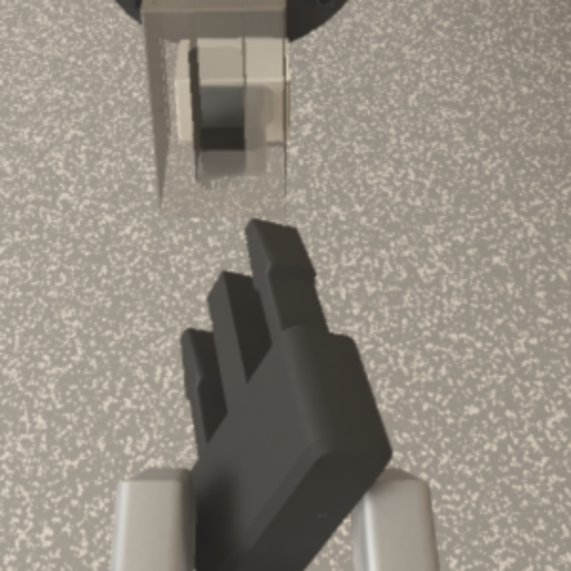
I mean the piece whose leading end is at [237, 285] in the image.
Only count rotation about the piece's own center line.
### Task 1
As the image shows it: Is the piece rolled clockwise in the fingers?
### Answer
yes
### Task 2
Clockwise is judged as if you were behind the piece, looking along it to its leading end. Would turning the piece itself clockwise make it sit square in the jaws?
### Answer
no
